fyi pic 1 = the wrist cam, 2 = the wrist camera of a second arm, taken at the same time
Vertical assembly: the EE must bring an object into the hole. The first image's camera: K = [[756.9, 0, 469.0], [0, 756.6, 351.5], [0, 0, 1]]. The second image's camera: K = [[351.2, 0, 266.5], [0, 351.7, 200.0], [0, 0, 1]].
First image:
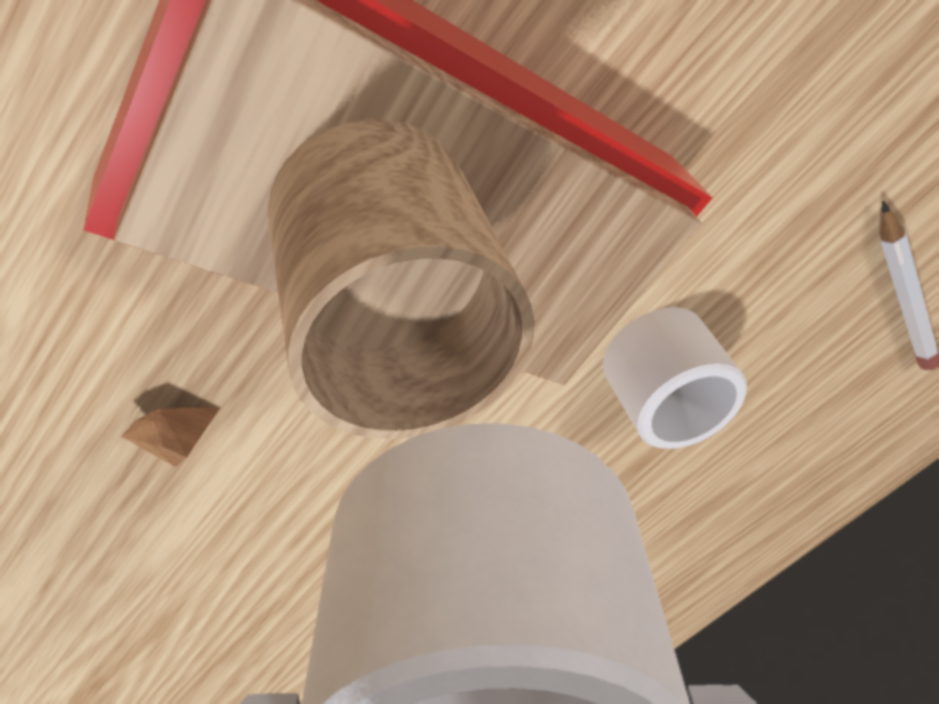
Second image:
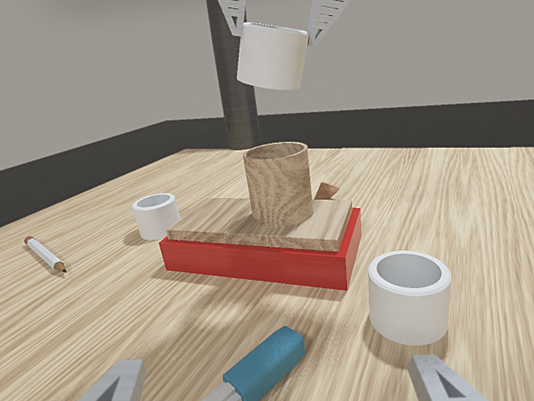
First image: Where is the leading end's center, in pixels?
(484, 542)
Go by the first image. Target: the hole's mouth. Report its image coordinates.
(415, 352)
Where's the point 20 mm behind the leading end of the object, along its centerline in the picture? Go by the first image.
(491, 683)
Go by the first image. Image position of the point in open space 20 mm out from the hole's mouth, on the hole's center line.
(442, 435)
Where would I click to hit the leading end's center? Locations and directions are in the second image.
(268, 82)
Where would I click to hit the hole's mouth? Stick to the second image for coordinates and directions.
(274, 150)
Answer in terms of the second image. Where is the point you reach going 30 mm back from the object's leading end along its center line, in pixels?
(275, 28)
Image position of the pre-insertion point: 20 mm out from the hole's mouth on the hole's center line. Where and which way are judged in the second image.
(271, 120)
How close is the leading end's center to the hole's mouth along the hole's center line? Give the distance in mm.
44 mm
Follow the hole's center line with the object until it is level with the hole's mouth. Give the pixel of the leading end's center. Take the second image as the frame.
(277, 152)
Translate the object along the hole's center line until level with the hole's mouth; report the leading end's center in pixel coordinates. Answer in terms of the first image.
(413, 327)
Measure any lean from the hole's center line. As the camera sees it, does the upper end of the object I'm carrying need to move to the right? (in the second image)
No
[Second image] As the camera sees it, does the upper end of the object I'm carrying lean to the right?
Yes
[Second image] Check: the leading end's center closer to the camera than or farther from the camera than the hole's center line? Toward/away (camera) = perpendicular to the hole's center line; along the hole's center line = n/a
closer
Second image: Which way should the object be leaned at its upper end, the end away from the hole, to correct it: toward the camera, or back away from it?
Back away from it
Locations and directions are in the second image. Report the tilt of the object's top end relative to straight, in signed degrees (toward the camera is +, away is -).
+7°
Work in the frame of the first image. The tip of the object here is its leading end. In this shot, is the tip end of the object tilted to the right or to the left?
It's tilted to the right.
